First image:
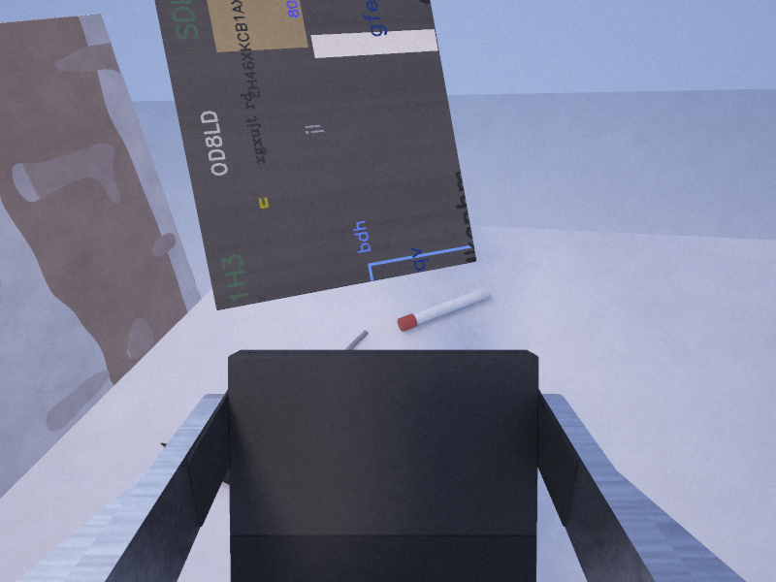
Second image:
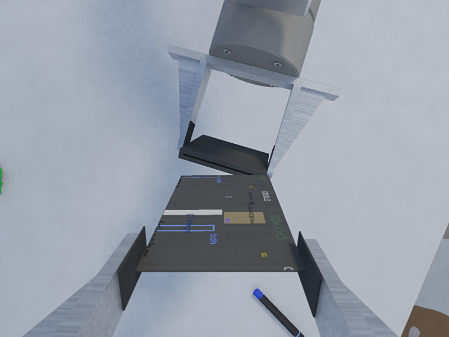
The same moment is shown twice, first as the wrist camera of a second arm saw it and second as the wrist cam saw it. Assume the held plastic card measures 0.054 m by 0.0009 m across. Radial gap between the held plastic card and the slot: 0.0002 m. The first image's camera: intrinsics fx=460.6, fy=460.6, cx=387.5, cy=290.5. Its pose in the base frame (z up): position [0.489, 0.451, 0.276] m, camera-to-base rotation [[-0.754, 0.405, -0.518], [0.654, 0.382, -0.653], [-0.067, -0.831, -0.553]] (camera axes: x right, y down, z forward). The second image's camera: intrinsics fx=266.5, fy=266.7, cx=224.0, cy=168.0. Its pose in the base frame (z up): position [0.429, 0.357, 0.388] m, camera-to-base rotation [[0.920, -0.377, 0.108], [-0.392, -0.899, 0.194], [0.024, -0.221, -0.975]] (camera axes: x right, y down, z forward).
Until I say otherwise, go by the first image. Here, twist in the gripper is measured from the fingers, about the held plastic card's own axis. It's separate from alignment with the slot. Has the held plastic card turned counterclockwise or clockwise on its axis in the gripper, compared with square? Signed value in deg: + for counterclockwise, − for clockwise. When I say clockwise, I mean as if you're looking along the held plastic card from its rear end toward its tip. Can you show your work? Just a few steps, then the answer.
Across its tip, its midline runs from (224, 309) to (470, 262)
Square in the fingers, that would run from (225, 309) to (472, 262)
So it's rolled about 2° counterclockwise
Final answer: 2

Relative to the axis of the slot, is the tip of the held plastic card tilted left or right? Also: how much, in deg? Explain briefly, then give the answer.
Tip at (355, 284)
50 mm back along its center line: (309, 37)
If it were straight, that would be at (355, 33)
The difference has a component of 46.1 px left
At about 5.05 px/mm, that's 46.1 / 5.05 = 9.1 mm
Its rear end leans asin(9.1 / 50) = 10° that way, so its tip points right
Final answer: 10 degrees right

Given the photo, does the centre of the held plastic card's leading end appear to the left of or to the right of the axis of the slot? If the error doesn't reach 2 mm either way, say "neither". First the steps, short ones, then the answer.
Tip at (355, 284), slot at (383, 352)
Gap along the axis ≈ 13.7 mm
Pushed straight in, it lands at (355, 351)
Its miss has a component of 27.6 px left
Scale that way ≈ 4.93 px/mm
Offset = 27.6 / 4.93 = 5.6 mm
Final answer: Left

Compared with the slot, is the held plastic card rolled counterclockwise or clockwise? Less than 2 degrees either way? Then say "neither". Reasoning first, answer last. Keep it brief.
Across its tip, its midline runs from (224, 309) to (470, 262)
Matched to the slot, that would run from (231, 307) to (480, 261)
So it's rolled about 15° counterclockwise
Final answer: Counterclockwise
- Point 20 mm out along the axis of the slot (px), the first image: (383, 253)
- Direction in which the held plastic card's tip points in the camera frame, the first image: [0.18, 0.98, 0.04]
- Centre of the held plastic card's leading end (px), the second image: (224, 175)
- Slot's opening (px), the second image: (220, 165)
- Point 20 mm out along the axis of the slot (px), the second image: (214, 174)
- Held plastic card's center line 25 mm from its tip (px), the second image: (223, 192)
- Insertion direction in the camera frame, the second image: [0.19, -0.28, 0.94]
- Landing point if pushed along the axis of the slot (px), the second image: (228, 169)

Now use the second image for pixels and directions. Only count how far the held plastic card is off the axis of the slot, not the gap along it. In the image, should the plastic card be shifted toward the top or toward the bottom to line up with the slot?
Toward the top

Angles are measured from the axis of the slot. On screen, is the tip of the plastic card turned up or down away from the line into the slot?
up

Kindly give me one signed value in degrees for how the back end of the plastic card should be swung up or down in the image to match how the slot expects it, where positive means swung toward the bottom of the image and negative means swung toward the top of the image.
-2°
